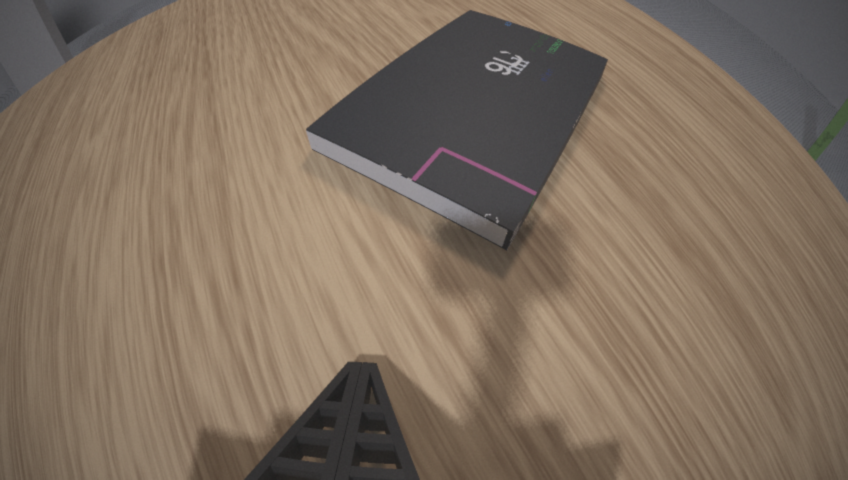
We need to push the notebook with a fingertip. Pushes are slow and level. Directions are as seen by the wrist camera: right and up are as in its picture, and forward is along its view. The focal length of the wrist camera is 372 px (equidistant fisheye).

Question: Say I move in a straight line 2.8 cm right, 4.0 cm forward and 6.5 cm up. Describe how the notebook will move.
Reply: It slides along with almost no turn.

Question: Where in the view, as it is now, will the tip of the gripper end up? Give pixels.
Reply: [451, 169]

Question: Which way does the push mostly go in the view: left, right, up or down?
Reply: up

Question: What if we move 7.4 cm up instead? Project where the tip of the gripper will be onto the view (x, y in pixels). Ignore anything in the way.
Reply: [362, 113]

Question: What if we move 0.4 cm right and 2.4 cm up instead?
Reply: [374, 289]

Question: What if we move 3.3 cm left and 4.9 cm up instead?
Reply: [253, 200]

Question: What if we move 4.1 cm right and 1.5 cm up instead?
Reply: [508, 318]
